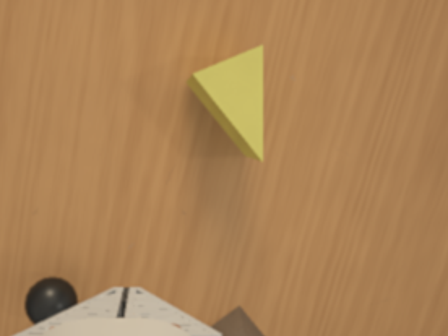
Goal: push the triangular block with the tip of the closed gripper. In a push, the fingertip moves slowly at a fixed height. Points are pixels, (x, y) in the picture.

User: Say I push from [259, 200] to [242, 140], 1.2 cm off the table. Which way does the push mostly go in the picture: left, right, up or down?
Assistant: up

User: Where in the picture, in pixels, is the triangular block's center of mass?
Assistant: [231, 97]

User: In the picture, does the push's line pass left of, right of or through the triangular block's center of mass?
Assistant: Through it

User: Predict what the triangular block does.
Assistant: It slides along with almost no turn.
